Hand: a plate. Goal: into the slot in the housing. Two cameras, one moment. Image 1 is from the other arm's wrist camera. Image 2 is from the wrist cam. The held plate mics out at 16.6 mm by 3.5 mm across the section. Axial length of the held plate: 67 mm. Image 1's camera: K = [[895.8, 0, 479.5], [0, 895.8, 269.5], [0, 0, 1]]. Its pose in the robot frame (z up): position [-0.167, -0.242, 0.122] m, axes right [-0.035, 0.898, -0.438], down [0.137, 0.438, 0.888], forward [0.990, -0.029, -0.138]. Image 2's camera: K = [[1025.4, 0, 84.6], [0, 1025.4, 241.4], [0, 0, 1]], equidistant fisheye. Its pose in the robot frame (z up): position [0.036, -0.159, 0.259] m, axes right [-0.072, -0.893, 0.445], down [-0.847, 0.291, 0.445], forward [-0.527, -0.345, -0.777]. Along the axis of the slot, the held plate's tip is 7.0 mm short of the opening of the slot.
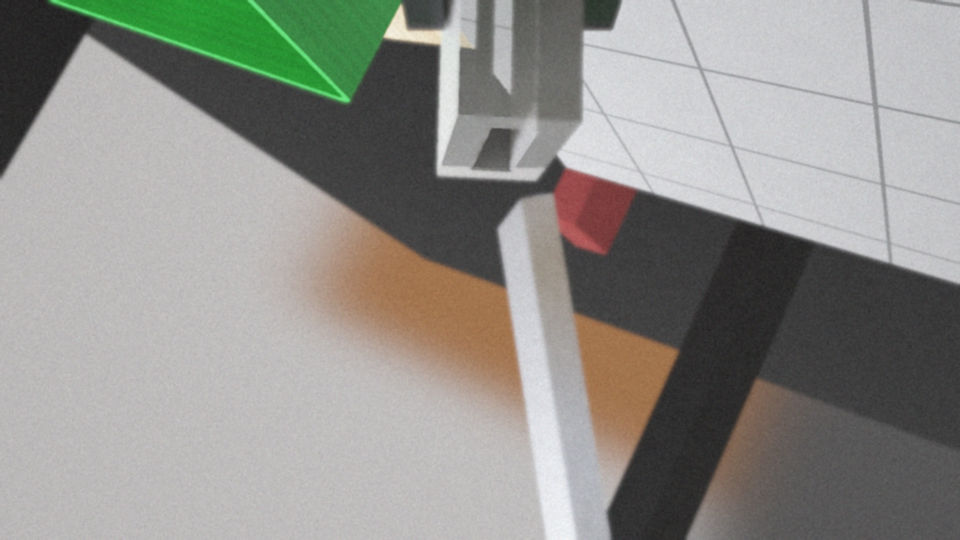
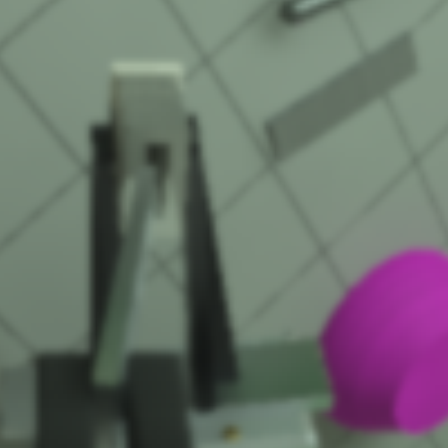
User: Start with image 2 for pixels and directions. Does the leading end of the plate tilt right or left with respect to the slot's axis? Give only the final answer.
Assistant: Right
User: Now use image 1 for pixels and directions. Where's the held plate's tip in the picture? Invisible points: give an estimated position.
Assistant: [523, 211]
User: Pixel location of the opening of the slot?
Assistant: [501, 151]
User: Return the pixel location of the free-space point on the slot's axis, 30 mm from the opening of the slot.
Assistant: [496, 414]
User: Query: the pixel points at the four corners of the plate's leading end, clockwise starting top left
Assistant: [520, 197], [553, 193], [525, 223], [497, 227]
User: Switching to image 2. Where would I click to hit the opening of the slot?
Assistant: [155, 183]
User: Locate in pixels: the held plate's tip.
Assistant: [145, 202]
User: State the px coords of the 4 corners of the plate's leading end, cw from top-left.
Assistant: [138, 165], [156, 166], [152, 237], [135, 236]
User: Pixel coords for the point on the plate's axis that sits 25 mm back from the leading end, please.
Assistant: [133, 269]
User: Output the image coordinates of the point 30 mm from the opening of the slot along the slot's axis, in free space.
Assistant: [170, 261]
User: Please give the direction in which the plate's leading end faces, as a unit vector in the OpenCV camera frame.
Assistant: [0.14, -0.52, 0.84]
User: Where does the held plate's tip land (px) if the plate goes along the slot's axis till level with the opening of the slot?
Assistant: [143, 185]
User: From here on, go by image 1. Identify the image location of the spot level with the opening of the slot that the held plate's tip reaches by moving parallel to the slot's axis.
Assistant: [524, 151]
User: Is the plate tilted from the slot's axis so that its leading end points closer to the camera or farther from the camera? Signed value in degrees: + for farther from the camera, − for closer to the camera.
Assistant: -1
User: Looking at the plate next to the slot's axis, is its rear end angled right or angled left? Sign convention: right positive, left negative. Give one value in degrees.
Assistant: 10
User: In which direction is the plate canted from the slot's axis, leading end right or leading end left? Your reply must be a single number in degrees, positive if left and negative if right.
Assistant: 10
